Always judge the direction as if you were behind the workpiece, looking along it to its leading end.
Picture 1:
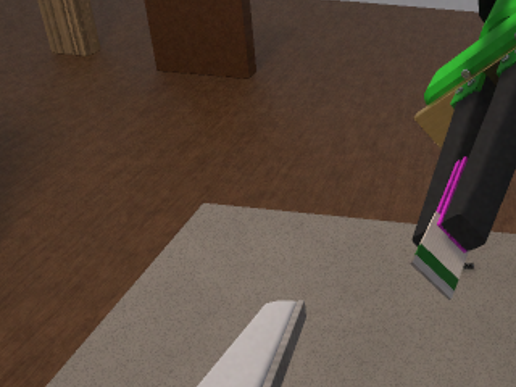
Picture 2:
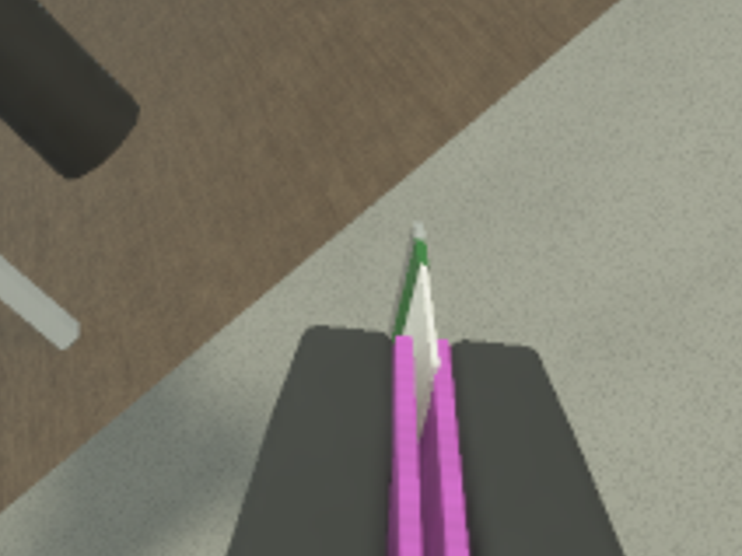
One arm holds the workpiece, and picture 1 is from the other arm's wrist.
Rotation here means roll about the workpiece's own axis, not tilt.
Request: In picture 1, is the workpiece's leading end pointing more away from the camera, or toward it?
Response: toward
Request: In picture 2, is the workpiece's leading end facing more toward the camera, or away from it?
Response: away
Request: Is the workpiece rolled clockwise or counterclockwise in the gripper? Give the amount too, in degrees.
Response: 5° clockwise
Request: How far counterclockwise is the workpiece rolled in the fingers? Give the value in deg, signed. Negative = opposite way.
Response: -5
